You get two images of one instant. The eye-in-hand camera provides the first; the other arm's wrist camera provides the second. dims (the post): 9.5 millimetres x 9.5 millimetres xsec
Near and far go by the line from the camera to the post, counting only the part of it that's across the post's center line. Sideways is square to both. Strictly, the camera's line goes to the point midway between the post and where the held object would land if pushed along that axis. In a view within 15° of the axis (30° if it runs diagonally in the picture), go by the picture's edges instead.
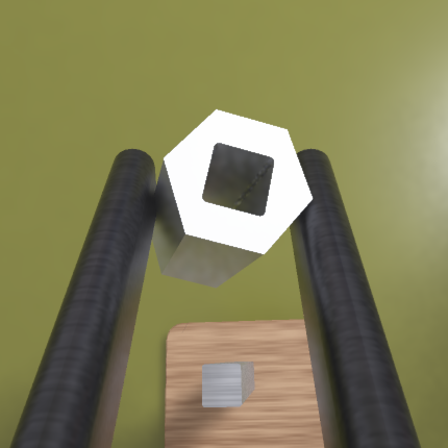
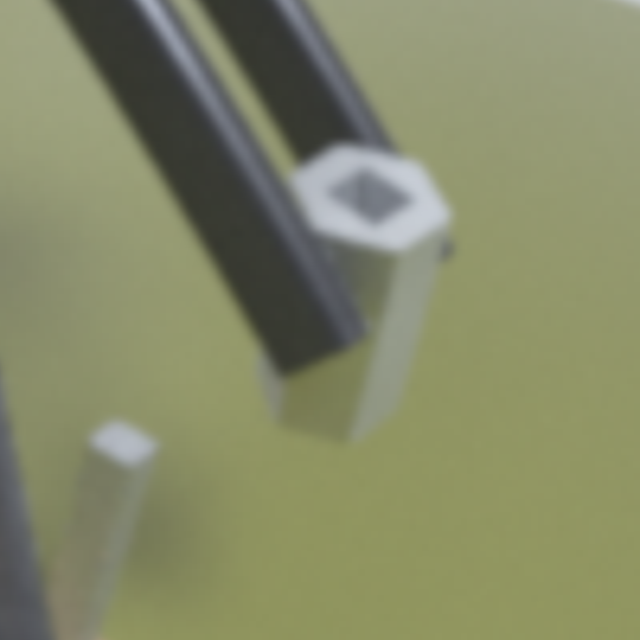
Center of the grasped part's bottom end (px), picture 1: [199, 234]
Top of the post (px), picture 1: [221, 385]
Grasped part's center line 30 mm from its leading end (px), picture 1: [226, 196]
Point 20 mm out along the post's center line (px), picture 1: [211, 389]
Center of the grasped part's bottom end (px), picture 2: [325, 392]
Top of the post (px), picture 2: [123, 442]
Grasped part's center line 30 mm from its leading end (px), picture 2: [359, 248]
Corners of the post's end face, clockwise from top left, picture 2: [87, 440], [115, 420], [159, 444], [132, 466]
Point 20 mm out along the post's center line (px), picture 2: [150, 346]
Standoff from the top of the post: 26.6 mm
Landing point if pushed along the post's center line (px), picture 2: [278, 523]
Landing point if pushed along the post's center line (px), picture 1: [213, 255]
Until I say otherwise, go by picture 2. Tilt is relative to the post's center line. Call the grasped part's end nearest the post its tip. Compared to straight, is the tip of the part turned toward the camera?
No
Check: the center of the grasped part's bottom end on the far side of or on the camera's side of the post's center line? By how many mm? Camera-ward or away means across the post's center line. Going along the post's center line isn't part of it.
Camera's side, 8.9 mm
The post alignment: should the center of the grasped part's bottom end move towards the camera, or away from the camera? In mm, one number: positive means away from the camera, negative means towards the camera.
8.9
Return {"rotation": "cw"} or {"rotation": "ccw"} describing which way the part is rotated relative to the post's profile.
{"rotation": "cw"}
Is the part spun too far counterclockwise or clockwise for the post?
Clockwise
